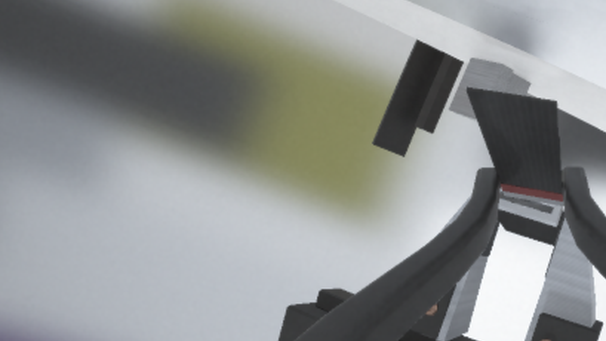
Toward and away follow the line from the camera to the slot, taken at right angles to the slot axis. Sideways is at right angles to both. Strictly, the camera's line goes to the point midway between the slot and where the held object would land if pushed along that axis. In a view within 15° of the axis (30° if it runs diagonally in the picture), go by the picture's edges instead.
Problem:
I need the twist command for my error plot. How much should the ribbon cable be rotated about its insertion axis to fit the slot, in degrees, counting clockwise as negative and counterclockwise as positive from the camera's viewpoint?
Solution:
-7°
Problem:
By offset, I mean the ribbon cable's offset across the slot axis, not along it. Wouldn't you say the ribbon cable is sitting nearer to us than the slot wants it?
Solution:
Yes
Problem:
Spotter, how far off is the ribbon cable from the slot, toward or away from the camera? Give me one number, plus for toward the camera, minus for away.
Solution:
+3.5 mm
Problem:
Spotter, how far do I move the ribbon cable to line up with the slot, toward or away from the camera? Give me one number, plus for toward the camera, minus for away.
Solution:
-3.5 mm
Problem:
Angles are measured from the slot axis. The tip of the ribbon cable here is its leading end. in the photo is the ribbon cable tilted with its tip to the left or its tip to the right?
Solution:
left
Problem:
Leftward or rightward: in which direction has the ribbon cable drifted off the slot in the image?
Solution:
Rightward
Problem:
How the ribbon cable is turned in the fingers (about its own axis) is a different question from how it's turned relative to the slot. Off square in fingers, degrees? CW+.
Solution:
+12°
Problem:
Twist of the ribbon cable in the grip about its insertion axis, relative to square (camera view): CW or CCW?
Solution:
CW
